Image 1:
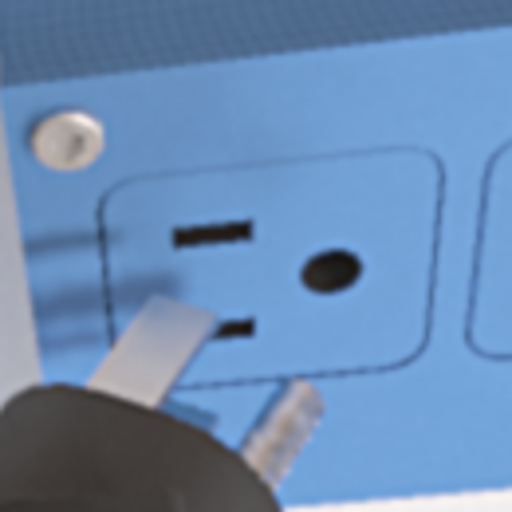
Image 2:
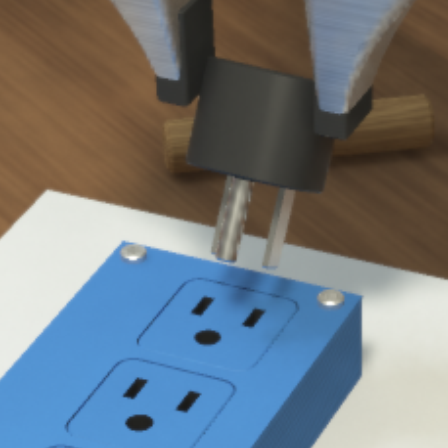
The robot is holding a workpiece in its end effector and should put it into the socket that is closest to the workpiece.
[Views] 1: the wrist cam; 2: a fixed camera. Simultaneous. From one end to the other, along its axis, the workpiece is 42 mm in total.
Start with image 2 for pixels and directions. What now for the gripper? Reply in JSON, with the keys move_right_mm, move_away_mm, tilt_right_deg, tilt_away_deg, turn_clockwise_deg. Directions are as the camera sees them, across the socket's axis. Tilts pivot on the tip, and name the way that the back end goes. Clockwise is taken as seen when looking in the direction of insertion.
{"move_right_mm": -4.2, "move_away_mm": -2.5, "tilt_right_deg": -14, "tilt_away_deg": -28, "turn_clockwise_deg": -1}
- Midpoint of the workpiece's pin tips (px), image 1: (241, 375)
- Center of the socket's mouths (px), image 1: (268, 278)
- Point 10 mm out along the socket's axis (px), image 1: (280, 353)
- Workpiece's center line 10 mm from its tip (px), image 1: (190, 450)
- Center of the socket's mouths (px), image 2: (218, 323)
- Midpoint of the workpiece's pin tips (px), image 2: (235, 261)
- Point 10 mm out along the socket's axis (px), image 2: (217, 286)
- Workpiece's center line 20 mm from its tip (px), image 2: (255, 172)
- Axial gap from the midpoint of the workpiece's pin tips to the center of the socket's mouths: 14.8 mm
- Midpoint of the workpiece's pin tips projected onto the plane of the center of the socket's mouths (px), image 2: (236, 317)
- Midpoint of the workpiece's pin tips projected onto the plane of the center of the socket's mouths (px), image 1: (225, 262)
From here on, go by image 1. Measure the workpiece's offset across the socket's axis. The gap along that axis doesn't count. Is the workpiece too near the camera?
Yes
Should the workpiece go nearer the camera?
No
